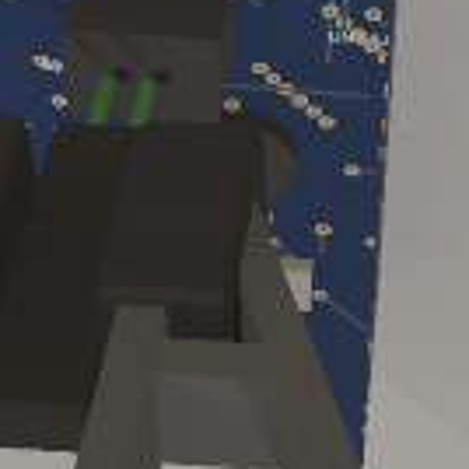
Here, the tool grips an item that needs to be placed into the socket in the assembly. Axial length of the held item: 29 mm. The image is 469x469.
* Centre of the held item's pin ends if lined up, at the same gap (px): (137, 94)
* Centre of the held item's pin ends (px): (128, 83)
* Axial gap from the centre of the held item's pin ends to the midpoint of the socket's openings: 2 mm
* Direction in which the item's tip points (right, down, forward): [0.11, -0.60, 0.79]
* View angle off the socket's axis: 45 degrees

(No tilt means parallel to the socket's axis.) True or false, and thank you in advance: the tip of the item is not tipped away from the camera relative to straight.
False
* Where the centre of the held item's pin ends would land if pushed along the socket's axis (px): (132, 66)
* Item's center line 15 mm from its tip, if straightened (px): (86, 268)

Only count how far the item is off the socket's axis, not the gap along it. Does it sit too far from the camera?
No.

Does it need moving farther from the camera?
Yes.
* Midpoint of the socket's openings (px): (141, 77)
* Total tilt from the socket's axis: 7 degrees
